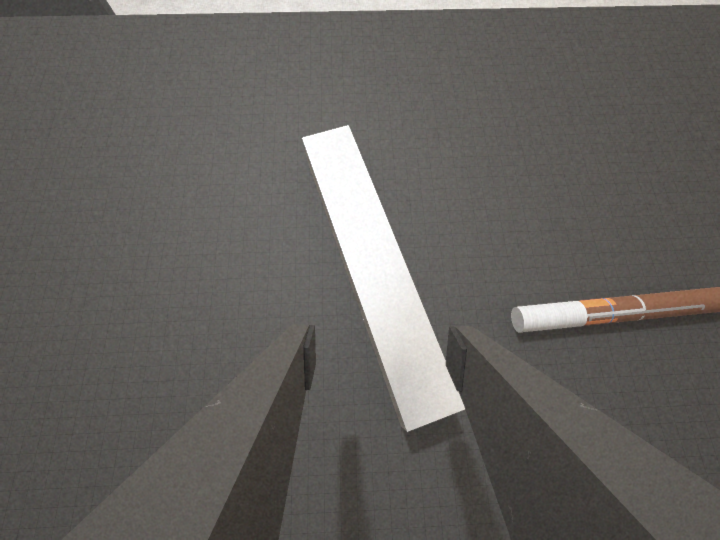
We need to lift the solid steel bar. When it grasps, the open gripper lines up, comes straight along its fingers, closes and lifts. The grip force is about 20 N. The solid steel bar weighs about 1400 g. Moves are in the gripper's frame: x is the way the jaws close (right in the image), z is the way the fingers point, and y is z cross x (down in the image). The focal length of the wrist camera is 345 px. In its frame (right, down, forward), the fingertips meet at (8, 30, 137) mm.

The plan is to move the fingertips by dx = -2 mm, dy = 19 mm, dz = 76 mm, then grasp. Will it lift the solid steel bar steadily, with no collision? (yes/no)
no

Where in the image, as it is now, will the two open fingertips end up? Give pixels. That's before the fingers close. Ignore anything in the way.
(326, 311) and (410, 312)

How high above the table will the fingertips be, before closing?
13 mm

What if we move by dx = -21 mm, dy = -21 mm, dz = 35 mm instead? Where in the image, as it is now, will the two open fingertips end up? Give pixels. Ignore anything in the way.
(279, 267) and (388, 268)

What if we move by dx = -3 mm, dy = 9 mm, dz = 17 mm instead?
(314, 342) and (429, 343)
